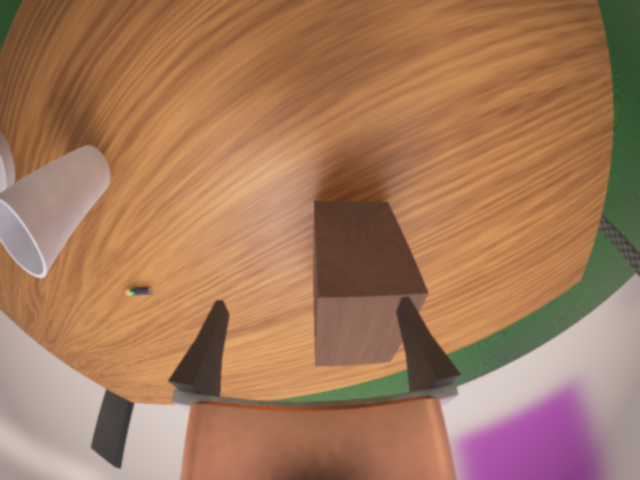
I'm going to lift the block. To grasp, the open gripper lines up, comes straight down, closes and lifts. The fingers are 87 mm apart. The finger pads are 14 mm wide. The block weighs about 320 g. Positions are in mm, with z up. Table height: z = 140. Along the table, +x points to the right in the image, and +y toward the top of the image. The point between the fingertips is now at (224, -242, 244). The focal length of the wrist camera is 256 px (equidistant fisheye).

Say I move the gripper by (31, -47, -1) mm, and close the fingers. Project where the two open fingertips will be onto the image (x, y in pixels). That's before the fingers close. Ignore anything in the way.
(294, 349) and (425, 340)

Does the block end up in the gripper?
No
